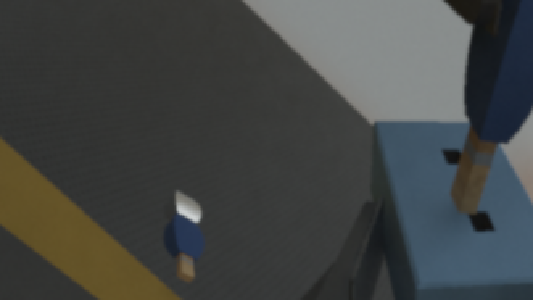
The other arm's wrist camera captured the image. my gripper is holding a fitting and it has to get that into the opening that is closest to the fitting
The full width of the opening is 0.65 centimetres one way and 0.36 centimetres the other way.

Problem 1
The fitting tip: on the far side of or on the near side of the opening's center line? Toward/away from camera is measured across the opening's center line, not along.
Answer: far side

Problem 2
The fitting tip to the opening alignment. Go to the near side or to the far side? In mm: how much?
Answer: near side, 2.3 mm

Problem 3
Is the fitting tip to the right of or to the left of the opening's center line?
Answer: left

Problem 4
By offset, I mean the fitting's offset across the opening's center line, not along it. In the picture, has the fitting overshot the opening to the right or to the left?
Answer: It has overshot to the left.

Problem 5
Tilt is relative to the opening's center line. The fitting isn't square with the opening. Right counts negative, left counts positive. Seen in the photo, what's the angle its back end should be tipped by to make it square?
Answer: 10°

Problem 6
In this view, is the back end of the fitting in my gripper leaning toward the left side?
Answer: No

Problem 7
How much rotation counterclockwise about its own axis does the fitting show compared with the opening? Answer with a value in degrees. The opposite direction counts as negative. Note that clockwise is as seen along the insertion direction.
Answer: 3

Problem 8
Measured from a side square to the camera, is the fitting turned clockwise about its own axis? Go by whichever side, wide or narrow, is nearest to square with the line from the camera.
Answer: no

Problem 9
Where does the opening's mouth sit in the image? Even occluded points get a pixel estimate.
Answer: (481, 221)

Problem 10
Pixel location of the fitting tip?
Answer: (462, 203)

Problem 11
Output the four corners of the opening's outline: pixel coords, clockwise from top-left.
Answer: (466, 211), (487, 211), (496, 231), (474, 232)

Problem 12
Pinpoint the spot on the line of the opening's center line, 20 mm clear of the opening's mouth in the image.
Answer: (494, 109)

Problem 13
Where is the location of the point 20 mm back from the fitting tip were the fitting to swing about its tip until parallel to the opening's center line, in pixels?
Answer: (474, 91)

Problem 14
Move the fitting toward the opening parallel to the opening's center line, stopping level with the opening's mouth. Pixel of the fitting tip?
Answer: (461, 212)
